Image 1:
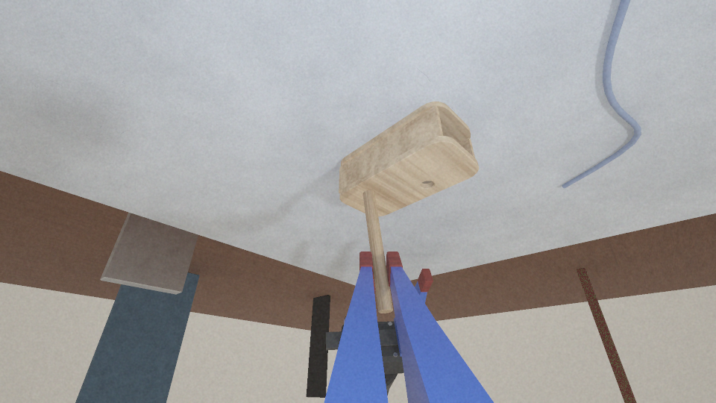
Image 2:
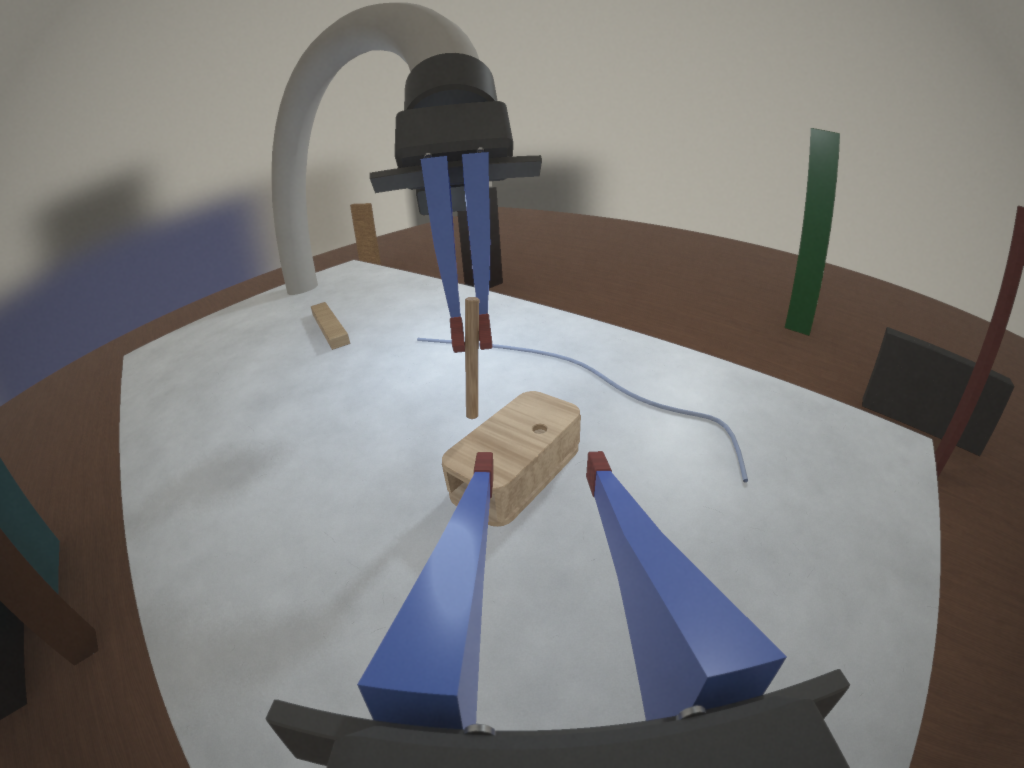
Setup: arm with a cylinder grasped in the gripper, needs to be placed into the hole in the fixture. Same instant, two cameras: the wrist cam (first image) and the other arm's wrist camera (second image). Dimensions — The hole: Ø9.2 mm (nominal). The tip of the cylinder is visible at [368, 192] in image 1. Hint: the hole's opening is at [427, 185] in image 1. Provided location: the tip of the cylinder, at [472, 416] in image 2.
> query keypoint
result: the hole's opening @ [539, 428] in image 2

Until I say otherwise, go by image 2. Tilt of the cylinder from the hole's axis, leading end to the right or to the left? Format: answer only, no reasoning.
left

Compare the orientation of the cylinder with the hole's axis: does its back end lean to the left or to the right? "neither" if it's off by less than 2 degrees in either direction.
right

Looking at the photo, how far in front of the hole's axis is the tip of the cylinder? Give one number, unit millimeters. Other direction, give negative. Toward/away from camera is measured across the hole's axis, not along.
-4

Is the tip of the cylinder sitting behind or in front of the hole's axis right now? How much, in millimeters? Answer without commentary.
4 mm behind
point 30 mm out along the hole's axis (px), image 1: [432, 224]
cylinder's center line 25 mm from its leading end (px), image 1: [373, 226]
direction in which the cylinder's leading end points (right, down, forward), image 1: [-0.10, -0.84, 0.53]
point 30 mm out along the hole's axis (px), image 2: [538, 387]
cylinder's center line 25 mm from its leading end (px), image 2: [471, 380]
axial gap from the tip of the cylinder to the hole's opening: 11 mm
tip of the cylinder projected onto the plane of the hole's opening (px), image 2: [474, 429]
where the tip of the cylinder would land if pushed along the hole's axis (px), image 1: [368, 179]

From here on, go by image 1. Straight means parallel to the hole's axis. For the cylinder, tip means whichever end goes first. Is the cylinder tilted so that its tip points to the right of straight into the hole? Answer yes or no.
no

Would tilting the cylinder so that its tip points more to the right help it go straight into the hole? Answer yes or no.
yes

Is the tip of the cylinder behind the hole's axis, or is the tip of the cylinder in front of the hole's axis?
in front

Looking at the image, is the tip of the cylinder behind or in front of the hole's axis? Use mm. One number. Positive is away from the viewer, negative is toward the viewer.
-13
